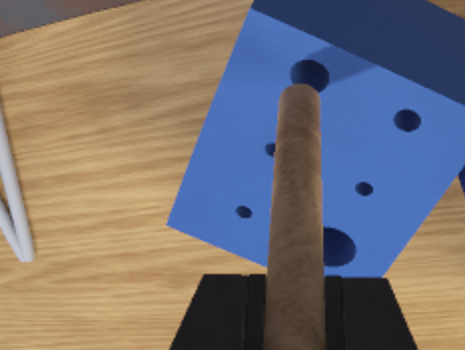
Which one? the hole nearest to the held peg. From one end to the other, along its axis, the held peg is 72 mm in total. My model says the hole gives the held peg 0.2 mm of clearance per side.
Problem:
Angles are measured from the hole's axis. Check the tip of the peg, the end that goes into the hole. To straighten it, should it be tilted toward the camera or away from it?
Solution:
Toward the camera
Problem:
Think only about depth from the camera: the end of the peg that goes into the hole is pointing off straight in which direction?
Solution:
Away from the camera
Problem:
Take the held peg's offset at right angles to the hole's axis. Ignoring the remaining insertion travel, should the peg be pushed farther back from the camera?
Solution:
Yes.
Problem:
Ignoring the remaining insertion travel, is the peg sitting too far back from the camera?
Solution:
No.
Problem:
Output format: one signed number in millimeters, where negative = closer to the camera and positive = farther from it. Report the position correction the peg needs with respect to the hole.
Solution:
1
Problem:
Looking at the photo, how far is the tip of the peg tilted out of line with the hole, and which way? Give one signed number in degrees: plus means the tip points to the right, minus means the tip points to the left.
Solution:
-8°
